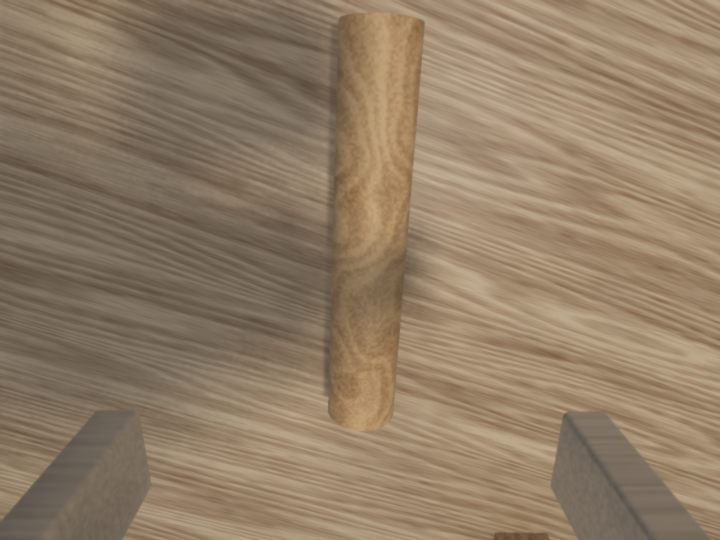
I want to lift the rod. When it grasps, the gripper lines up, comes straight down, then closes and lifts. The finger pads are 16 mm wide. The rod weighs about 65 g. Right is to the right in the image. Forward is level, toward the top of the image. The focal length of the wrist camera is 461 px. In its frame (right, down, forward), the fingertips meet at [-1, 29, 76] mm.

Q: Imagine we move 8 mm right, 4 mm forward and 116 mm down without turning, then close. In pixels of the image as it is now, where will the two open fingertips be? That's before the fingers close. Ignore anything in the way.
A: [290, 237] and [455, 238]

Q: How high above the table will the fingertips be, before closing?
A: 14 mm

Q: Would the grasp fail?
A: No

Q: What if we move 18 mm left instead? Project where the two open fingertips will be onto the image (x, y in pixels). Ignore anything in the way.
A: [40, 444] and [444, 445]

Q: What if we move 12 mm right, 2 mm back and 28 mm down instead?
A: [259, 365] and [554, 367]

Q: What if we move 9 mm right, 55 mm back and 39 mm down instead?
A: [270, 509] and [502, 509]
